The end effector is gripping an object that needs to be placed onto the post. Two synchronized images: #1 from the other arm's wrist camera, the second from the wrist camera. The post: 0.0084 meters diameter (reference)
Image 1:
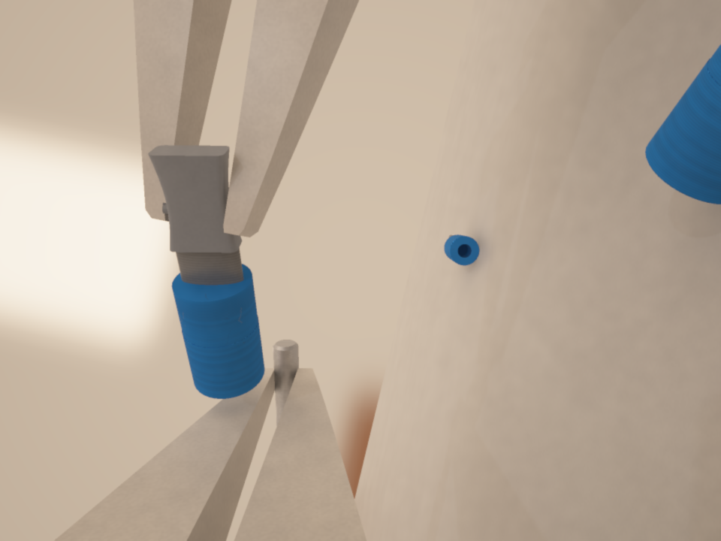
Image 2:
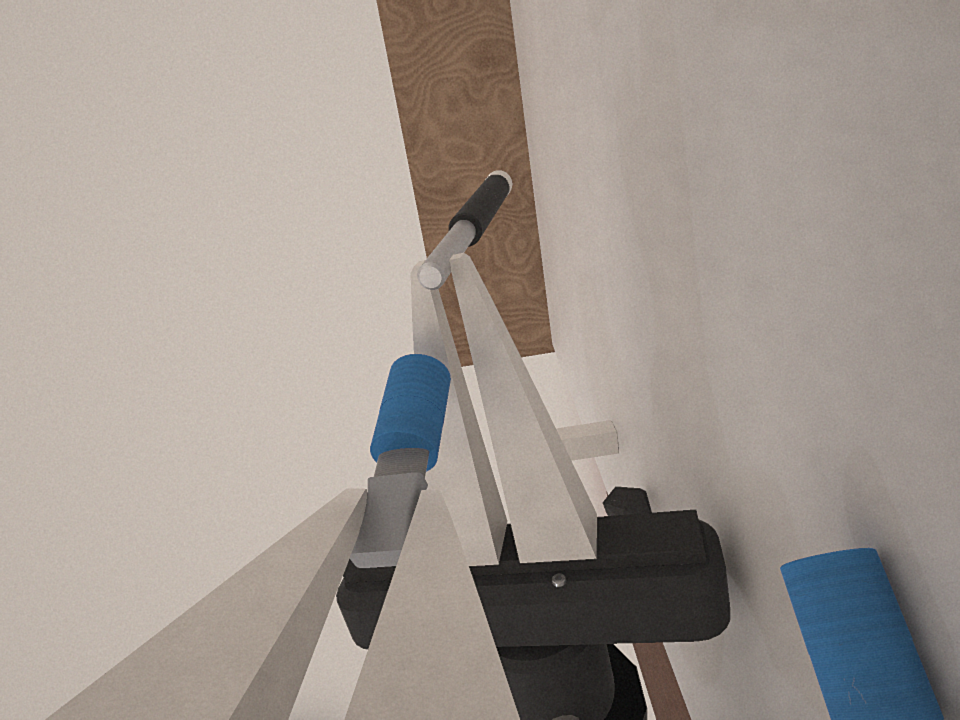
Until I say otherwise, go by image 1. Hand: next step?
Swing the object's back end 3 degrees right and 18 degrees away from the camera, pivoting on its leading end. Move the object 16.8 mm right and 26.1 mm away from the camera. Then push it straight on.
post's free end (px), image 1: (285, 343)
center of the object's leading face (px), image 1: (229, 373)
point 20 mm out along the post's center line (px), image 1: (283, 285)
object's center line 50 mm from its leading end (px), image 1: (199, 203)
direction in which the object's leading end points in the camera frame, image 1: [-0.01, 0.85, 0.52]
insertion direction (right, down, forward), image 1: [0.00, 0.97, 0.23]
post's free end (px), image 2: (430, 277)
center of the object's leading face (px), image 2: (420, 375)
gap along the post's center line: 2.9 mm
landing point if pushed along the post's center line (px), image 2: (422, 371)
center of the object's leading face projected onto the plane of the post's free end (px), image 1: (230, 383)
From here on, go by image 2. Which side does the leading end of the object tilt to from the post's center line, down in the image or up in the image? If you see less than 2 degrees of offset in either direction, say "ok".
up
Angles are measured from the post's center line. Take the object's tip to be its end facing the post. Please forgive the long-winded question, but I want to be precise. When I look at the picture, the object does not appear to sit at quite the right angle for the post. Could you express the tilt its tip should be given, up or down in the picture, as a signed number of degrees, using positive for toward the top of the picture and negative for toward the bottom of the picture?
-17°
